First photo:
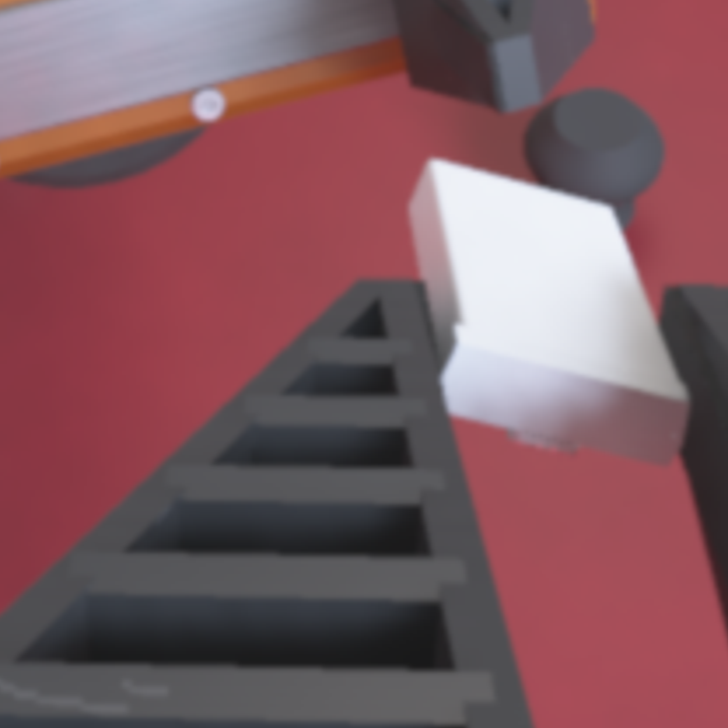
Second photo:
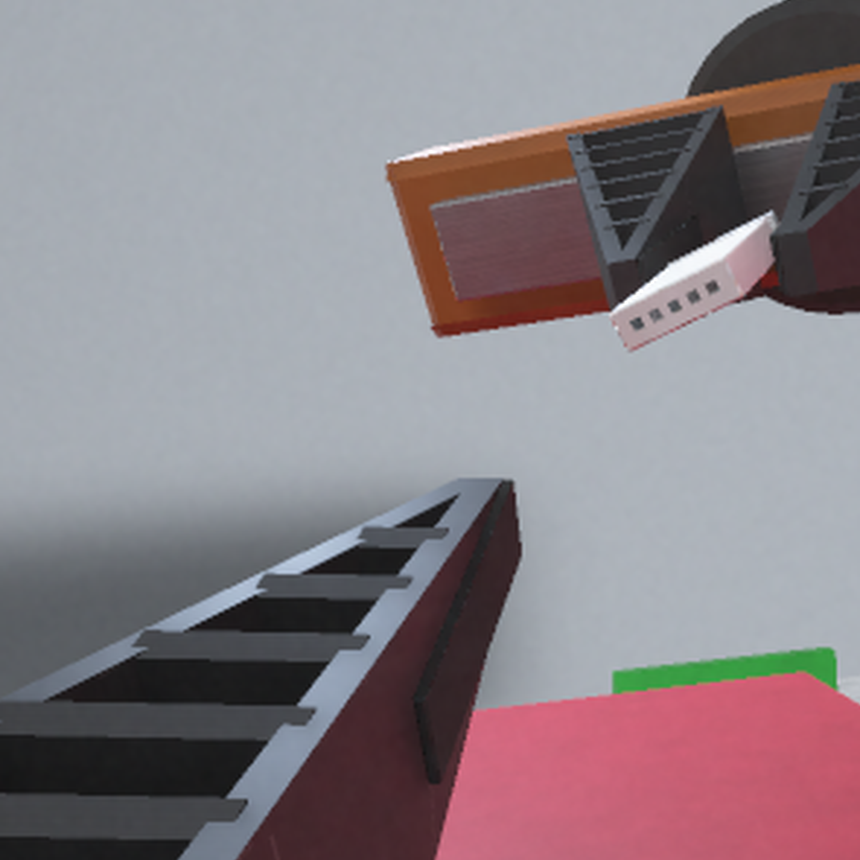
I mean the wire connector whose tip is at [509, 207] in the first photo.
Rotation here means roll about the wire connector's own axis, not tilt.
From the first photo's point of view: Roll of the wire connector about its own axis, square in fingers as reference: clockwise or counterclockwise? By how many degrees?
clockwise, 16°
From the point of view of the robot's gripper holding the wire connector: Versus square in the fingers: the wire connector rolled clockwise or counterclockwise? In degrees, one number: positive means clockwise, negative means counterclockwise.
16
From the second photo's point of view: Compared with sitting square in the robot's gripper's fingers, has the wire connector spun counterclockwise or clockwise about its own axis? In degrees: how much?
counterclockwise, 16°
